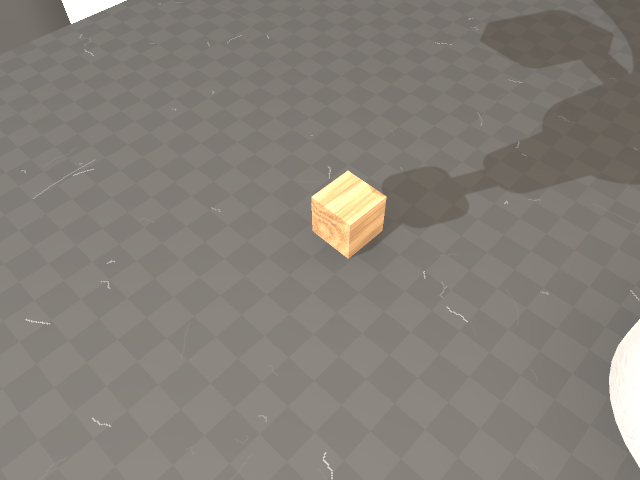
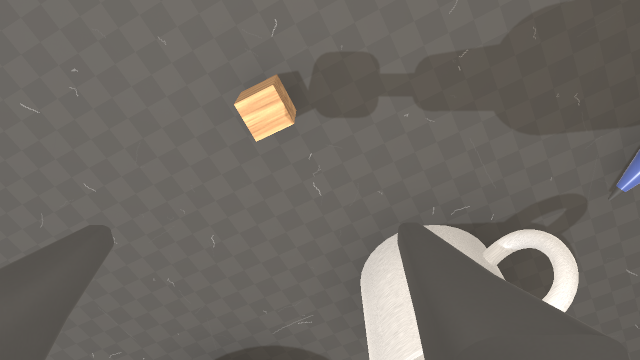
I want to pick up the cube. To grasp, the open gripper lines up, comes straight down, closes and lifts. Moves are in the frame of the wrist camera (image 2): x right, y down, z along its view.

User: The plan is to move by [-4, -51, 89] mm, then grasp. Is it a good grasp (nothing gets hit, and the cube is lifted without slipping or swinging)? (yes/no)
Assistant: yes
